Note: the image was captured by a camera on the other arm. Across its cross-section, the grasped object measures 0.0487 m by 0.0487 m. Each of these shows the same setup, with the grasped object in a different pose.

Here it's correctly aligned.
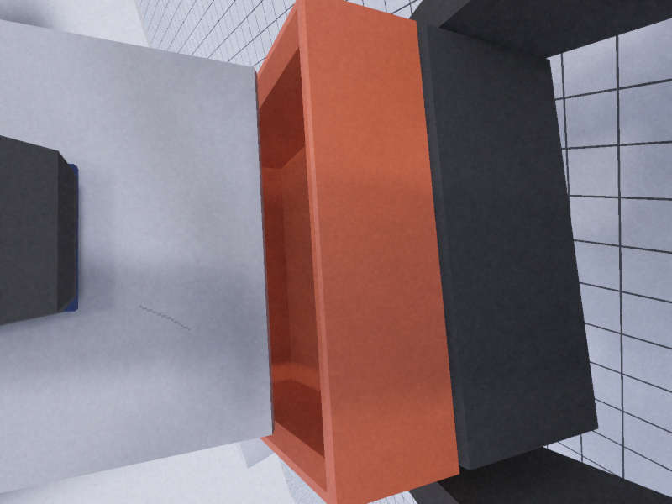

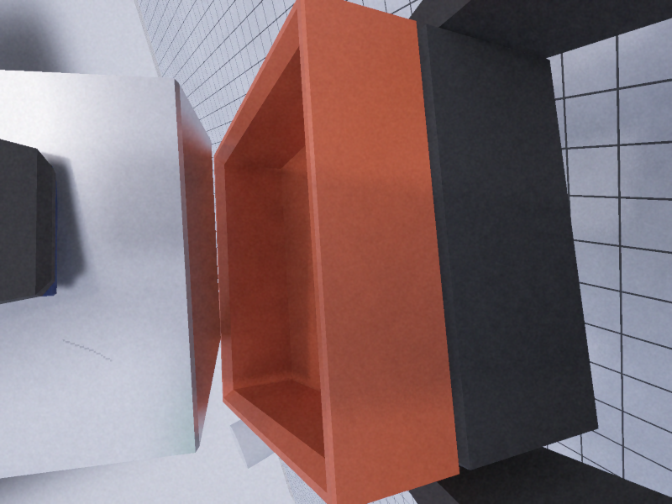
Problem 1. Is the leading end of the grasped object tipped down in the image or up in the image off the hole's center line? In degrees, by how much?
Up, 1 deg

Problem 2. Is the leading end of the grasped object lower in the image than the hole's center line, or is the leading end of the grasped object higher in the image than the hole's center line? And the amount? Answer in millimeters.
Higher, 1.6 mm

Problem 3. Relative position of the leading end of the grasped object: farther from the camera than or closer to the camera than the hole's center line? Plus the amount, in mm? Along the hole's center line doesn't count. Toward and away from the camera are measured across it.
Farther, 2.5 mm

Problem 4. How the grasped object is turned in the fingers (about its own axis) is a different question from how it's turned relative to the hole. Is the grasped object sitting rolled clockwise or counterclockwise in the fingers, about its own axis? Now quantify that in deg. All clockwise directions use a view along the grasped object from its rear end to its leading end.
Clockwise, 13 deg

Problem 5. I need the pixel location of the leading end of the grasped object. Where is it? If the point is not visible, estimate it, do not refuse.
[207, 253]

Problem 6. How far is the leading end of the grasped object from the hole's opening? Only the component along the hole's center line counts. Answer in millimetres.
7.2 mm

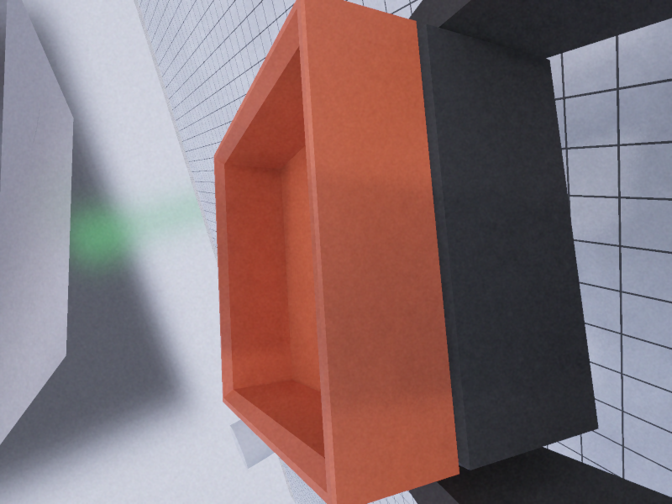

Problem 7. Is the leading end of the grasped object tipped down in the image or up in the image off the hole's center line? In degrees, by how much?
Down, 2 deg

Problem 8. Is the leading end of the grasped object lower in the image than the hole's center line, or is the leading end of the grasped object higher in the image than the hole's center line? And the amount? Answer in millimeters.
Higher, 5.9 mm

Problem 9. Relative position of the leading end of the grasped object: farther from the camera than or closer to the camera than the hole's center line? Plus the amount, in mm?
Closer, 2.7 mm

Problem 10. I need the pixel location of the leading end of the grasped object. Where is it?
[46, 227]

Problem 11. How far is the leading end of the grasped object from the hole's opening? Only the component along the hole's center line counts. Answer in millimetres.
31.1 mm

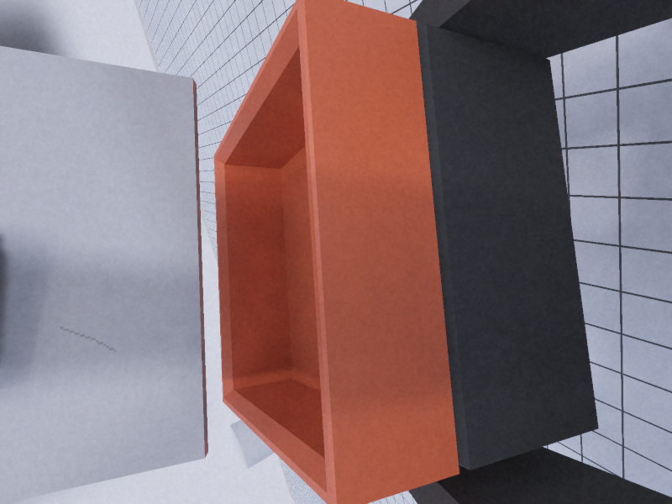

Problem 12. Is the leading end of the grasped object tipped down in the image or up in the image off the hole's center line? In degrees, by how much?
0 deg

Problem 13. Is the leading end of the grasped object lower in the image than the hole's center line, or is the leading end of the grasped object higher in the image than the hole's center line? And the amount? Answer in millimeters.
Lower, 2.0 mm

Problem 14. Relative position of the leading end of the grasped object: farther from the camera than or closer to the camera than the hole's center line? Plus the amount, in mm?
Farther, 2.1 mm

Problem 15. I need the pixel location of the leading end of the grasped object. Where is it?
[181, 274]

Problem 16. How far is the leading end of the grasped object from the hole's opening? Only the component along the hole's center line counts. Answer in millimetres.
11.8 mm

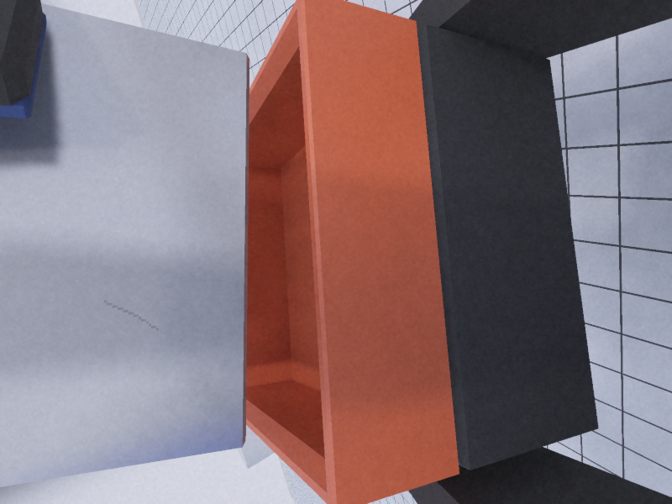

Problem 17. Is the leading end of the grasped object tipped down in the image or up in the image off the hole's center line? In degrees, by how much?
Down, 3 deg

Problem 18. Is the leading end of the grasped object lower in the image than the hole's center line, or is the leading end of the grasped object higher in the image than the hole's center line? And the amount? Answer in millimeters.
Higher, 0.6 mm

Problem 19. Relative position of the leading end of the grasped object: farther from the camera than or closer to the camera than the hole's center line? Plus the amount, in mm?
Closer, 2.6 mm

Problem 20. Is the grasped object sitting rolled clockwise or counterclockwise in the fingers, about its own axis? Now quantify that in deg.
Clockwise, 29 deg

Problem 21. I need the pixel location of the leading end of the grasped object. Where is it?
[215, 258]

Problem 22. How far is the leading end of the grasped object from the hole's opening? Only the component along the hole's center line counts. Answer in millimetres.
6.6 mm

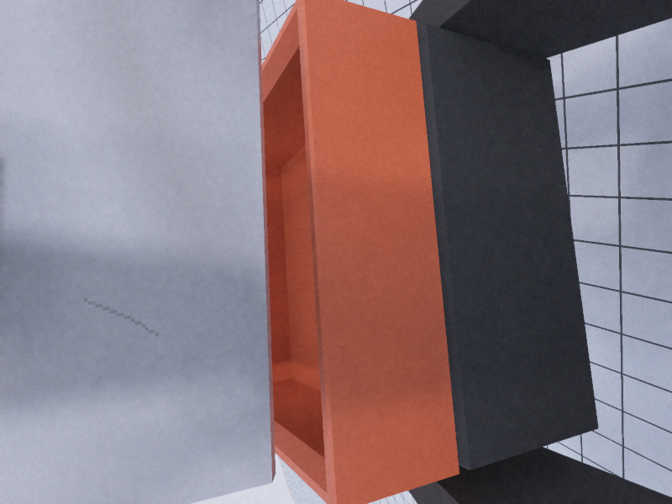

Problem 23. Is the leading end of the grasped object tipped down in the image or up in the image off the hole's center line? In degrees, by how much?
Down, 1 deg

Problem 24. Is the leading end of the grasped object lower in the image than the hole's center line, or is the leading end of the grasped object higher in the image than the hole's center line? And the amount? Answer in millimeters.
Higher, 1.9 mm

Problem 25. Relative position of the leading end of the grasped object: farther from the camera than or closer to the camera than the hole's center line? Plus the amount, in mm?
Closer, 14.1 mm

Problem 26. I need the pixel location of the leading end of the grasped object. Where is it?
[218, 250]

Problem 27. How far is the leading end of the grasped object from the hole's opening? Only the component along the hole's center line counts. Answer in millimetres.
8.3 mm

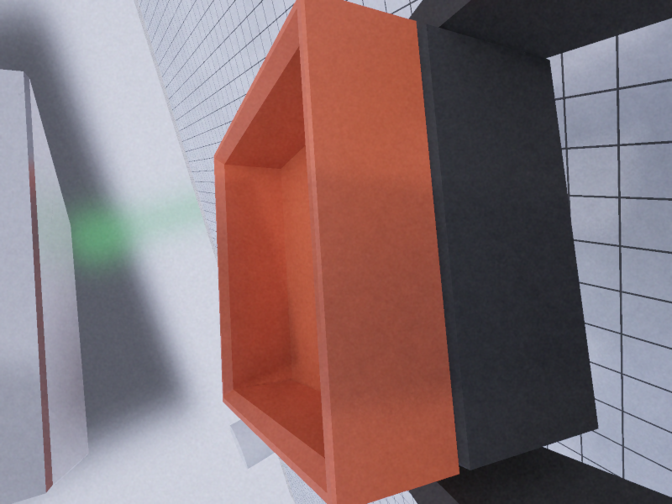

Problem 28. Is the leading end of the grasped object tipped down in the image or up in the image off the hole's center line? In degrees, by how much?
Up, 5 deg

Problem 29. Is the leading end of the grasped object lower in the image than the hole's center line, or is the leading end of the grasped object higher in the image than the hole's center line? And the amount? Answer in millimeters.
Lower, 6.1 mm

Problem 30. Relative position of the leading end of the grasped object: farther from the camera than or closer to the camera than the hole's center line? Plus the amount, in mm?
Farther, 1.9 mm

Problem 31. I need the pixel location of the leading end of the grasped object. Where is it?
[65, 304]

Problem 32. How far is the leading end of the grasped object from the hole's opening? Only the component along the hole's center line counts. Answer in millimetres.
29.4 mm

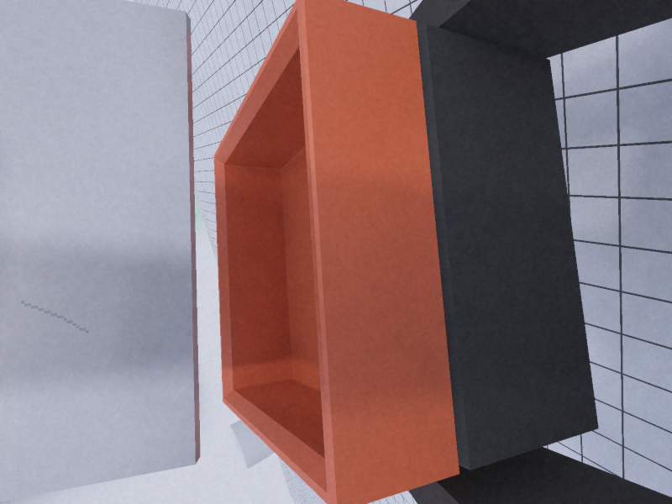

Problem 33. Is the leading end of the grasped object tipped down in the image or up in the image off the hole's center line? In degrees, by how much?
0 deg

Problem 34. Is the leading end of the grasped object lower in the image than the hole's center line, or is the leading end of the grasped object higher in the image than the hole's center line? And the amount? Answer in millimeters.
Higher, 1.7 mm

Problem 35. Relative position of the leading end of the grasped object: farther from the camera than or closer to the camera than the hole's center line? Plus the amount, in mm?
Closer, 6.9 mm

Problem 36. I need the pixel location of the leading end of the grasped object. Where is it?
[187, 252]

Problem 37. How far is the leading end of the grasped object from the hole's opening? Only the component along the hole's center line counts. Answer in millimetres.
11.7 mm
